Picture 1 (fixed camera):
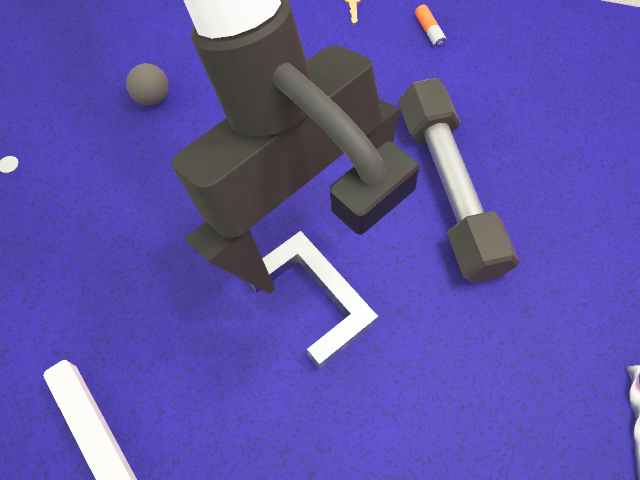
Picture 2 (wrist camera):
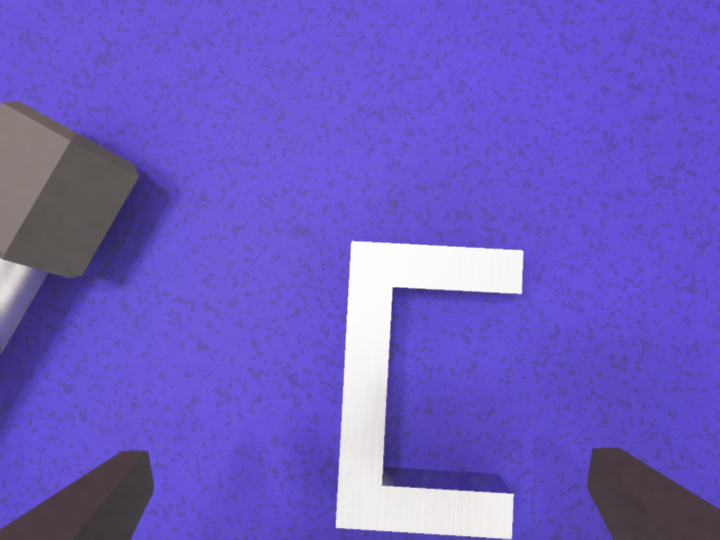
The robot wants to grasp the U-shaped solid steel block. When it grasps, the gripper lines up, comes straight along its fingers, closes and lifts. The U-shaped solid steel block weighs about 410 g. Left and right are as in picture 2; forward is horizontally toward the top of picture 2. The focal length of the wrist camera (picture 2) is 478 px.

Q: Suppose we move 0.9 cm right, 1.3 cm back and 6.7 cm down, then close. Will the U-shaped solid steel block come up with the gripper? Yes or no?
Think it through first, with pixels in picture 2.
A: Open fingertips: [255, 437] and [529, 435]
Their height above the table: 0.7 cm
Way in: clear.
The fingers overlap it by 1.4 cm from their tips.
Width at the pads: 1.5 cm
Once gripped, the pads press on it head-on.
Weight: about 410 g
Center of mass: [404, 381]
The pads can hold that.
Answer: Yes
